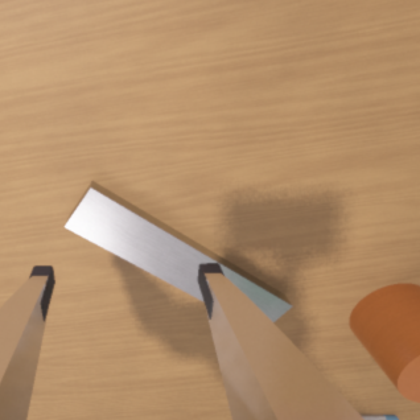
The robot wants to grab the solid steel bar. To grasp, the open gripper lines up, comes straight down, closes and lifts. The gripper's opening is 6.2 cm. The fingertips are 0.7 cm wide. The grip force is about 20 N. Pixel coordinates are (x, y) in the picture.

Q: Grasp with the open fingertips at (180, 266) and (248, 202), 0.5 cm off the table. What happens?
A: A finger hits the solid steel bar on the way in.
